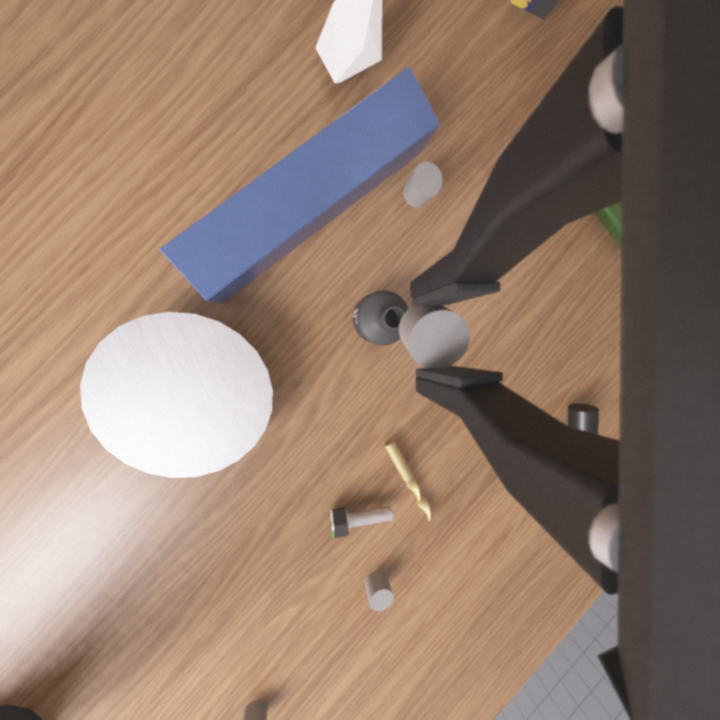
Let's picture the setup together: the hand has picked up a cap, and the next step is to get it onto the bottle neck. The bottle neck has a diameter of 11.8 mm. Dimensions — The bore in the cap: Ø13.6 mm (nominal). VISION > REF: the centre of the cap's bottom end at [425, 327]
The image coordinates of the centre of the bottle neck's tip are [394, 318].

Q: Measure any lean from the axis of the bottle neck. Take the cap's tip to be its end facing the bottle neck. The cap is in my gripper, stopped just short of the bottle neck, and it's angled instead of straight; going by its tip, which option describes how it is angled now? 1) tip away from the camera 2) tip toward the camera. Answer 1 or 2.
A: 1
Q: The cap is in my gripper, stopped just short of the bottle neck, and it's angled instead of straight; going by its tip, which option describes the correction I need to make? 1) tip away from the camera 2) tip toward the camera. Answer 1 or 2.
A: 2
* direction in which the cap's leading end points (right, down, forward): [-0.04, -0.39, 0.92]
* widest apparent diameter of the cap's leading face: 54 px
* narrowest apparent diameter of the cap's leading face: 48 px
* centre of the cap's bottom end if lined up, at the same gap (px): [438, 317]
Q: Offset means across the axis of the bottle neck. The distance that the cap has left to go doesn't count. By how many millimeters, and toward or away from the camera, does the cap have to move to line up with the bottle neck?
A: 4.5 mm away from the camera.
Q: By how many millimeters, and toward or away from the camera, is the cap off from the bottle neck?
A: 4.5 mm toward the camera.
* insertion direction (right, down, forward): [-0.20, -0.15, 0.97]
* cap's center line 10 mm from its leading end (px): [434, 336]
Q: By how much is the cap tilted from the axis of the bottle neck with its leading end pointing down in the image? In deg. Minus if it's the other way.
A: -14.4
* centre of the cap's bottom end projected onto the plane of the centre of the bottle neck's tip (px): [385, 324]
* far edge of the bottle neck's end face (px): [405, 318]
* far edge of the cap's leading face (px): [450, 328]
